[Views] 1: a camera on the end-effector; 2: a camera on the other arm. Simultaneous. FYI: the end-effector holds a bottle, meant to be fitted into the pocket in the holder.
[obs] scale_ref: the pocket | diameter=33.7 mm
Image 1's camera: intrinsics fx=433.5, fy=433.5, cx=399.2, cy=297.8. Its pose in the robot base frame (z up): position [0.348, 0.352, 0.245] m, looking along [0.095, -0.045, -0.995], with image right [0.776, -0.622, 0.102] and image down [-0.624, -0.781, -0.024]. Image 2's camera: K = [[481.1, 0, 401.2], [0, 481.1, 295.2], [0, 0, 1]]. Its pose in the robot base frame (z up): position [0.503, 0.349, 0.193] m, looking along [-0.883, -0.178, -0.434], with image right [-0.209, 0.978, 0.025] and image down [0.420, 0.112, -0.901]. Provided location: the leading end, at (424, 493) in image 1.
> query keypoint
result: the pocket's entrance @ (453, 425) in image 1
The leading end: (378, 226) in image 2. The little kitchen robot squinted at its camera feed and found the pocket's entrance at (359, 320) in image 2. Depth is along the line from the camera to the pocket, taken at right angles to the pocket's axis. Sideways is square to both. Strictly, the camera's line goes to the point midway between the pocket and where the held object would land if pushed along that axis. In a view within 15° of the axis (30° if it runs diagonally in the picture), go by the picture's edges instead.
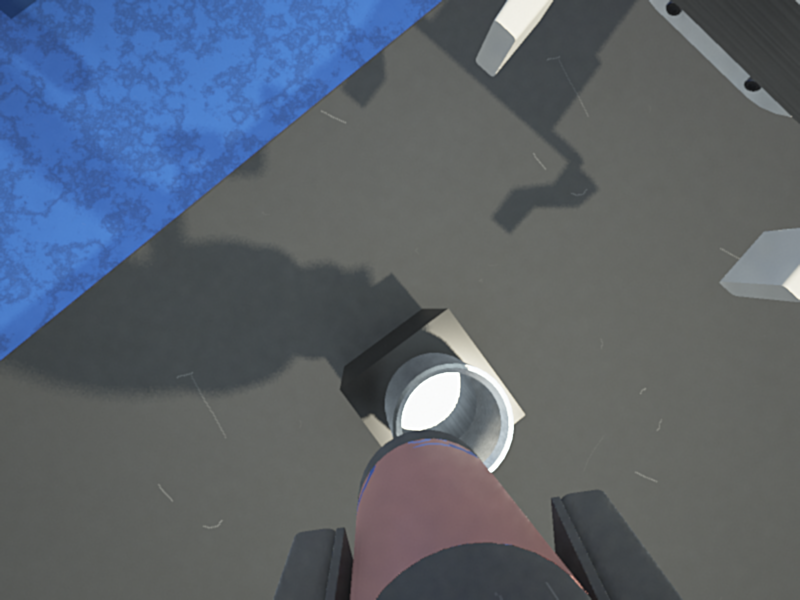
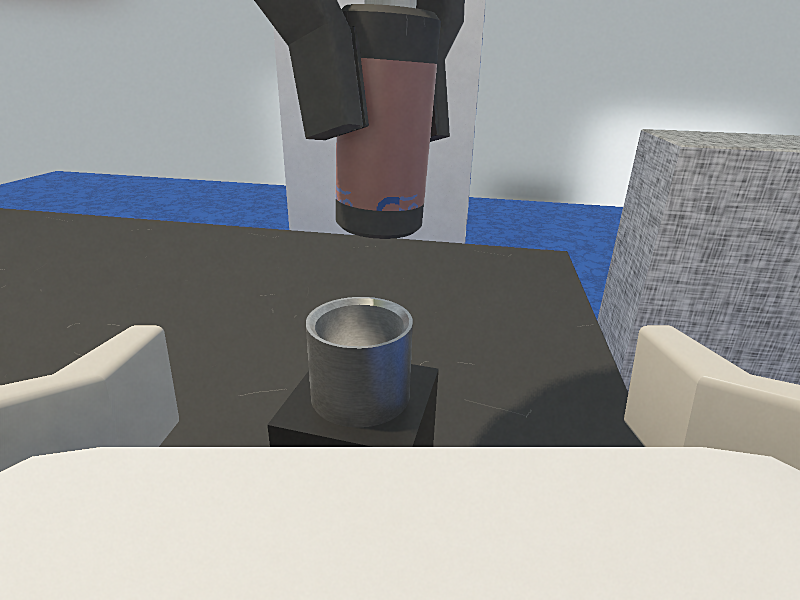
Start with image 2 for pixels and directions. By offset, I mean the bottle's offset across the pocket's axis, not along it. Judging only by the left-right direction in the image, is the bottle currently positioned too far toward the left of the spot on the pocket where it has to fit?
No
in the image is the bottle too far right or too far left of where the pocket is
too far right
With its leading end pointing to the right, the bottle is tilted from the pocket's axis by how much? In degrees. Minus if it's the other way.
-3
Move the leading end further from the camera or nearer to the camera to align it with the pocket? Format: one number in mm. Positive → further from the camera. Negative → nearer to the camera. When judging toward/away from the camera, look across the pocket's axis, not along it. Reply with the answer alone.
-15.2
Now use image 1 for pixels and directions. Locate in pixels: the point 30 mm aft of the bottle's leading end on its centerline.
(444, 559)
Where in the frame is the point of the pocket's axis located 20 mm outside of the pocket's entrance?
(469, 444)
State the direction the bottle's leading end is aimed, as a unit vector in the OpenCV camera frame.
[-0.07, 0.05, 1.00]
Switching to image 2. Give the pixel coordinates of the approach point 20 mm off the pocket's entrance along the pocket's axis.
(358, 271)
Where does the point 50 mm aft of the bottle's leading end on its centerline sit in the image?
(386, 82)
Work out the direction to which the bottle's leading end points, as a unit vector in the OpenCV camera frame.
[-0.07, 0.90, 0.43]
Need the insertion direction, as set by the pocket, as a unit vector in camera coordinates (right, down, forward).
[-0.02, 0.90, 0.43]
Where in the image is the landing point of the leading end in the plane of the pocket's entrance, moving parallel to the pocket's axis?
(378, 302)
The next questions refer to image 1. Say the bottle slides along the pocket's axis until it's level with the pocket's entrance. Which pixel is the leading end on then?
(408, 451)
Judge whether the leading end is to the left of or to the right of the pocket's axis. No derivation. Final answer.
left
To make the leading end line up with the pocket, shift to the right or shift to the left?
right
